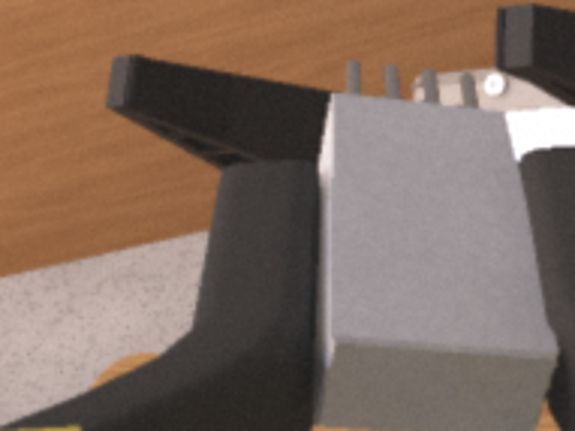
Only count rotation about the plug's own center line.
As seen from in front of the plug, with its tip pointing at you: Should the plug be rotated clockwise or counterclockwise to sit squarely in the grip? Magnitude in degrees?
Clockwise, 12°
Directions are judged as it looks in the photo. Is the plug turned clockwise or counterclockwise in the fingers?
Clockwise
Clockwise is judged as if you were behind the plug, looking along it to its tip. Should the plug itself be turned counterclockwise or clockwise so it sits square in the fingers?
Counterclockwise
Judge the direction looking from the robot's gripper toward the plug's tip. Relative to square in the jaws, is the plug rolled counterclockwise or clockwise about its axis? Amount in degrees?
Clockwise, 12°
